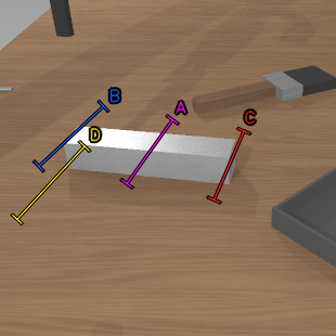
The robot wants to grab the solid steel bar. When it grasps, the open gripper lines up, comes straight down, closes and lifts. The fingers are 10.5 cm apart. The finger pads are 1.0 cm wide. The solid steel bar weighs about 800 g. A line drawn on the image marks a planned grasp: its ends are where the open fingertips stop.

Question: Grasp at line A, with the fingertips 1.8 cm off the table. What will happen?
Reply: It's held firmly, and lifts cleanly.
